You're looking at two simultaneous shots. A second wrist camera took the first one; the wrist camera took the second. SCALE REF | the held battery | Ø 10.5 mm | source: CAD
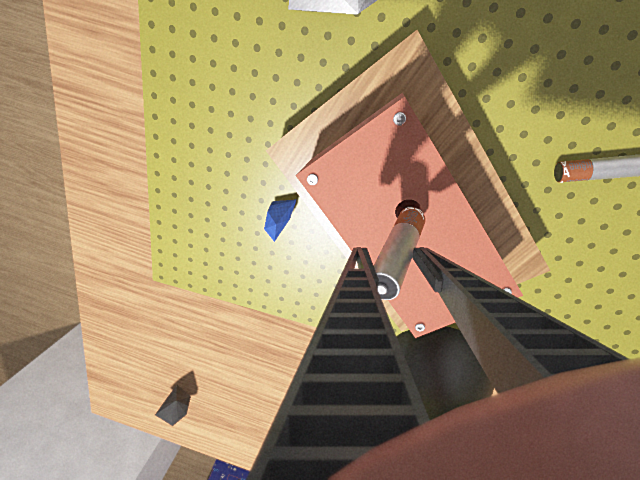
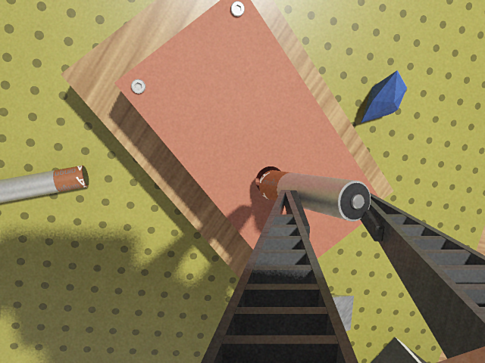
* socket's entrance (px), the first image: (408, 211)
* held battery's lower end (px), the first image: (412, 218)
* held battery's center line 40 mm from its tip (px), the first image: (385, 279)
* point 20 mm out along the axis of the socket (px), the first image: (410, 231)
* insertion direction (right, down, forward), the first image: [0.19, -0.43, 0.88]
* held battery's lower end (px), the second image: (271, 184)
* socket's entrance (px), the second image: (269, 180)
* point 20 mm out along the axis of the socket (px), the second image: (285, 194)
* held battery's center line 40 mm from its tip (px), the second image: (345, 199)
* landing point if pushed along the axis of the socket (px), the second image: (266, 180)
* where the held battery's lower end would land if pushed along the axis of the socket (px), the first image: (411, 212)
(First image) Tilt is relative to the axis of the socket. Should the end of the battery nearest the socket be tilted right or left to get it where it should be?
left
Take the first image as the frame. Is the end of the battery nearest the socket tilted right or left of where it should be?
right
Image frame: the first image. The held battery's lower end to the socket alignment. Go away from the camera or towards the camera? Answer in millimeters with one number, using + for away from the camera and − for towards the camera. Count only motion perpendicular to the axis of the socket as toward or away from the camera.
-0.4
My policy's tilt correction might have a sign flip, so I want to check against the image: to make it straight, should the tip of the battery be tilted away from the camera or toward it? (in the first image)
The tip should be tilted away from the camera.
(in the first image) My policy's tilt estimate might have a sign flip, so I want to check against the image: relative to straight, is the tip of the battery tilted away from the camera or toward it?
The tip is tilted toward the camera.
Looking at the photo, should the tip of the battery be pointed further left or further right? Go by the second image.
It should be pointed further right.
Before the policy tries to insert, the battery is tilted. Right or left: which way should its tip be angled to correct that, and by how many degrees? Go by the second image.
Right, 14 degrees
